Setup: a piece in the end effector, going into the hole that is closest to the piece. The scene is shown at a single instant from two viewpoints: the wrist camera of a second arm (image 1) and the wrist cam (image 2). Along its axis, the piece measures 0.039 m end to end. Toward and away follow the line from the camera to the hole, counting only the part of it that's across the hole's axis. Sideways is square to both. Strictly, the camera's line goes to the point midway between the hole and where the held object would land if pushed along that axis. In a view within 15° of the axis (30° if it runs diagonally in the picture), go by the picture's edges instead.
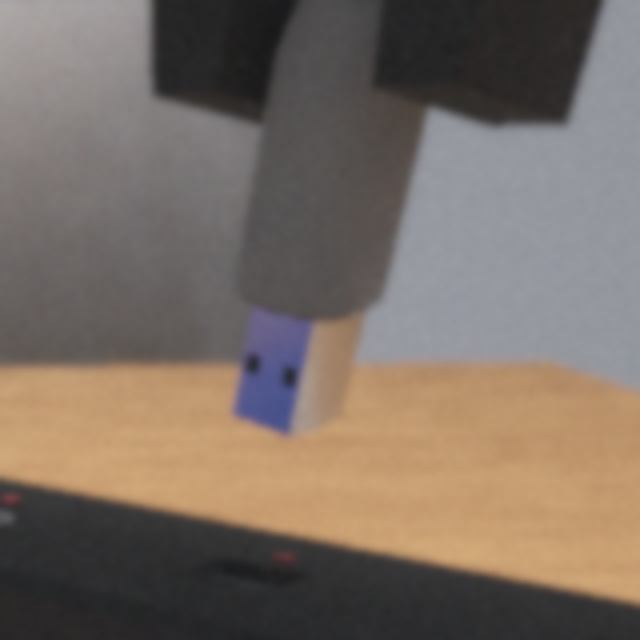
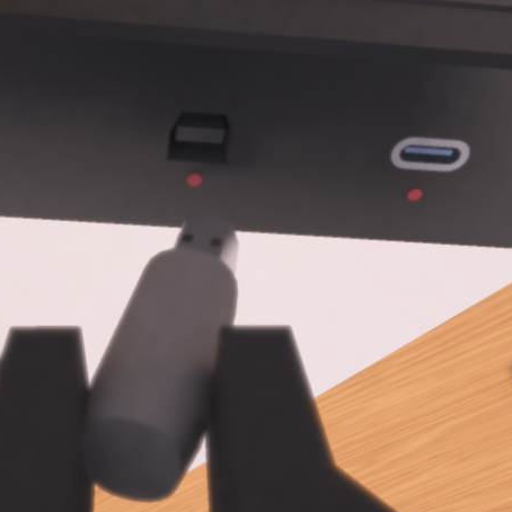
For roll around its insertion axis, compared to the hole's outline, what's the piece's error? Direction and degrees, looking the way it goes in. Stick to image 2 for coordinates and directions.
Counterclockwise 5°
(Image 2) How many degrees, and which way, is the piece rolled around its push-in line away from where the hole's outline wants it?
5° counterclockwise.
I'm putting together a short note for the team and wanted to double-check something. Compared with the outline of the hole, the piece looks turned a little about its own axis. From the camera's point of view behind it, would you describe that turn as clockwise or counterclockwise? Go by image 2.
Counterclockwise
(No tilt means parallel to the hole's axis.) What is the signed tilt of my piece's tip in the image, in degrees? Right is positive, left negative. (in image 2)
13°
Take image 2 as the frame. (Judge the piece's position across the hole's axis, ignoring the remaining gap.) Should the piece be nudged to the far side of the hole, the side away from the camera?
No
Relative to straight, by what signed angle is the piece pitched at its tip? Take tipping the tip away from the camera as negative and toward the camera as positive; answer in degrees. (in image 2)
-12°
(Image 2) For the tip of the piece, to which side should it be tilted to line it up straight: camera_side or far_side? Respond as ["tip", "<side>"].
["tip", "camera_side"]
